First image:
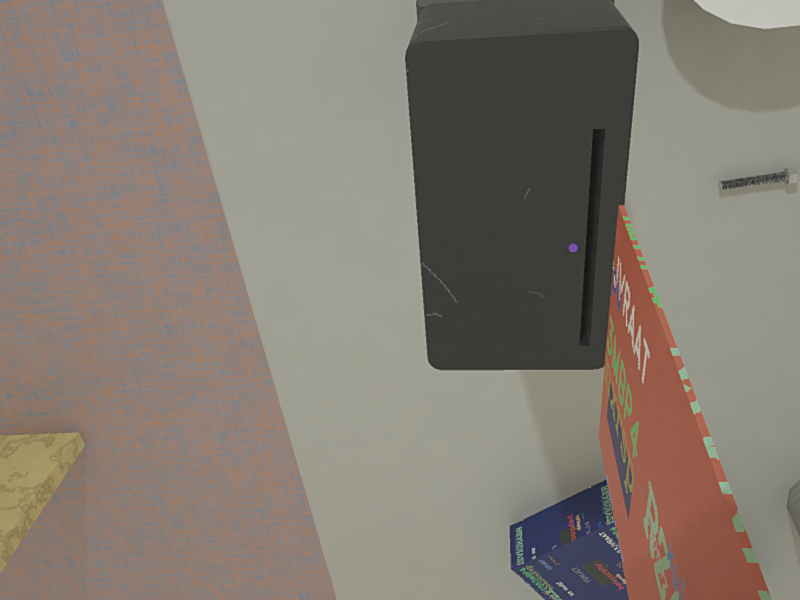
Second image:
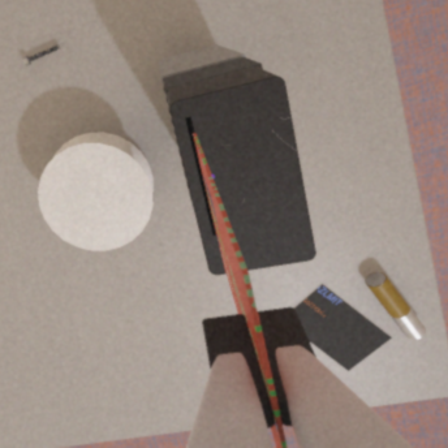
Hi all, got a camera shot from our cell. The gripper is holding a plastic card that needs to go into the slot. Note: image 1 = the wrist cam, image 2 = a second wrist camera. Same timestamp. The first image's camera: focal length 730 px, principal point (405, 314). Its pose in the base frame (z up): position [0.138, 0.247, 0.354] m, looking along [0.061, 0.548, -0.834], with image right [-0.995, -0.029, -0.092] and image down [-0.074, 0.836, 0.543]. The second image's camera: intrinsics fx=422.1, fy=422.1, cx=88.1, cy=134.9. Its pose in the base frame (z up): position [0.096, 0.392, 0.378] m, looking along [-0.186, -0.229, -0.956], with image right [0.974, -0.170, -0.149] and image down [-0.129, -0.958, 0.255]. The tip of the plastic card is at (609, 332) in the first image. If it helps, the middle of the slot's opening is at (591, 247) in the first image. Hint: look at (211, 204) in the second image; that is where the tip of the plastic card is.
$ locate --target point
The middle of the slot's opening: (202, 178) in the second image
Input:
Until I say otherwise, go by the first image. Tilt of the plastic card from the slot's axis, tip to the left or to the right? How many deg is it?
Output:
0°
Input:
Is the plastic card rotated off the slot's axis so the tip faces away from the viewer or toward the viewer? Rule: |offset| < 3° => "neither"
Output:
neither
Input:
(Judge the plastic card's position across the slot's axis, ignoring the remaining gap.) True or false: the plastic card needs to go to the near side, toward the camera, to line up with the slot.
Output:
True
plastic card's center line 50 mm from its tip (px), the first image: (660, 535)
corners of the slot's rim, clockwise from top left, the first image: (592, 129), (605, 128), (589, 345), (579, 345)
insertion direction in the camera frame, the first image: [0.09, -0.54, 0.83]
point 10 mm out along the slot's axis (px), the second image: (205, 186)
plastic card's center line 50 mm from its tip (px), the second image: (237, 287)
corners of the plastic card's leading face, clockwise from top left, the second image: (194, 137), (196, 136), (226, 266), (224, 266)
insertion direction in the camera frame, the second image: [0.15, -0.25, 0.96]
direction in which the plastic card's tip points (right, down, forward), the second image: [0.15, -0.25, 0.96]
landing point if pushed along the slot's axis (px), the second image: (201, 173)
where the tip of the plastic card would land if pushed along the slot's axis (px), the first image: (590, 254)
